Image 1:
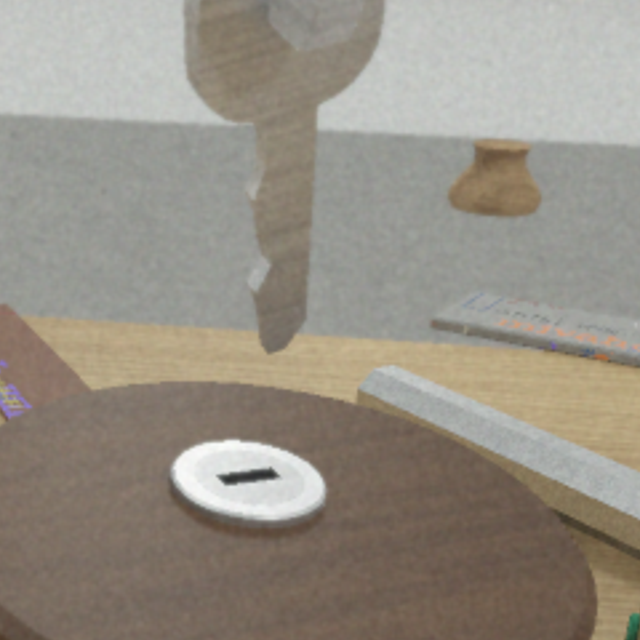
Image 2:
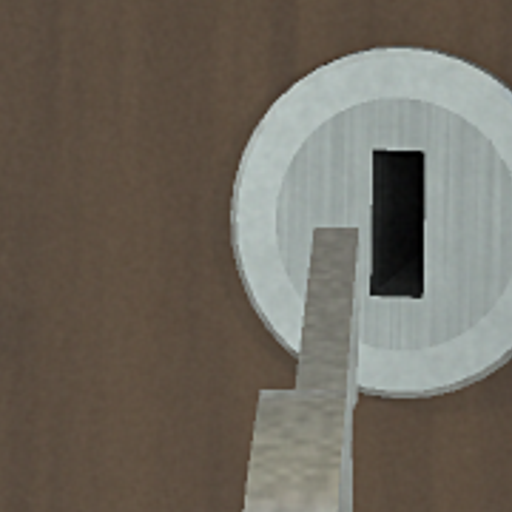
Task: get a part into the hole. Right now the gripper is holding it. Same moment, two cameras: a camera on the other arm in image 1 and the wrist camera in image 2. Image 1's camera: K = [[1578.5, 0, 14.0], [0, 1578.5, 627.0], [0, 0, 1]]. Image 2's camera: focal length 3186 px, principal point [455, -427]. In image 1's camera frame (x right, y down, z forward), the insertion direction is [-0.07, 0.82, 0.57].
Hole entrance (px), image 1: [249, 476]
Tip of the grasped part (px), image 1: [272, 346]
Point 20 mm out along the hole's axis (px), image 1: [277, 310]
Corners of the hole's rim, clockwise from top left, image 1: [214, 475], [271, 467], [283, 478], [225, 486]
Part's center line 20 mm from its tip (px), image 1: [278, 182]
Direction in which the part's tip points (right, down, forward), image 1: [0.09, 0.67, 0.74]
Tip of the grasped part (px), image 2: [339, 272]
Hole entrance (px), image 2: [398, 223]
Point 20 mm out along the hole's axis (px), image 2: [316, 285]
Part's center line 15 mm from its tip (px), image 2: [326, 413]
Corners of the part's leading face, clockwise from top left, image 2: [317, 251], [361, 251], [361, 293], [317, 293]
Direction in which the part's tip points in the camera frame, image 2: [0.00, -0.17, 0.99]
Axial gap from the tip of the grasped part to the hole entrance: 0.016 m
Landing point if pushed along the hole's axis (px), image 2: [402, 224]
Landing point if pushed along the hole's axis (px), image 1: [249, 477]

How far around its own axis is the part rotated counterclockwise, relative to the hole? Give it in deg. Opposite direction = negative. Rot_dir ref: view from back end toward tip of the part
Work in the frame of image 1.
0

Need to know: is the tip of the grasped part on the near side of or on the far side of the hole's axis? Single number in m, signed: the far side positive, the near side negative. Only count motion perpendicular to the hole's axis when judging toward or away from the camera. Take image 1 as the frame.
0.000

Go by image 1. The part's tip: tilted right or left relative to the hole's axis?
Right

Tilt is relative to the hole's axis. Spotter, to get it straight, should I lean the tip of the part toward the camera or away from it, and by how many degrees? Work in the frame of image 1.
Toward the camera, 15°

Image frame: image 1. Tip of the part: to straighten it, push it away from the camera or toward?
Toward

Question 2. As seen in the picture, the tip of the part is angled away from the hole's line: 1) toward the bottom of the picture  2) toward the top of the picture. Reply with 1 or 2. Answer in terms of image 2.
2
